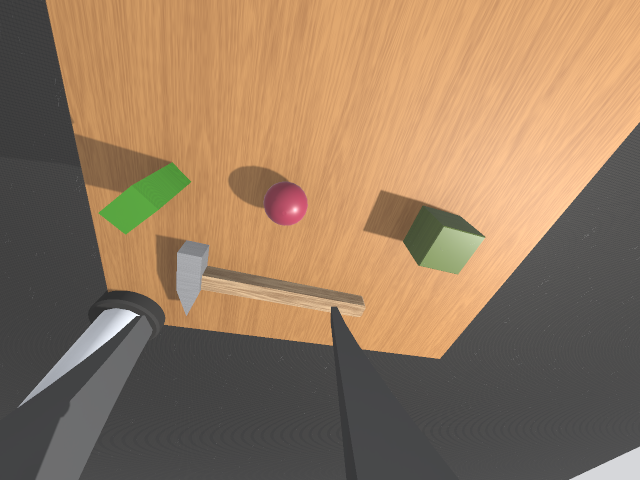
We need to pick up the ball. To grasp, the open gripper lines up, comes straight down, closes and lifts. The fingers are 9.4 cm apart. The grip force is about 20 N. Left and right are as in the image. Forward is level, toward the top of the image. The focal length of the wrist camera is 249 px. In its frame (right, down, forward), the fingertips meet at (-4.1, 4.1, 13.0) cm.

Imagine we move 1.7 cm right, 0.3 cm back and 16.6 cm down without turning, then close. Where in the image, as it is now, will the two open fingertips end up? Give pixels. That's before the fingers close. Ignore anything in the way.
(246, 201) and (332, 199)

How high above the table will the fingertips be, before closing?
1.1 cm

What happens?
It's held firmly, and lifts cleanly.
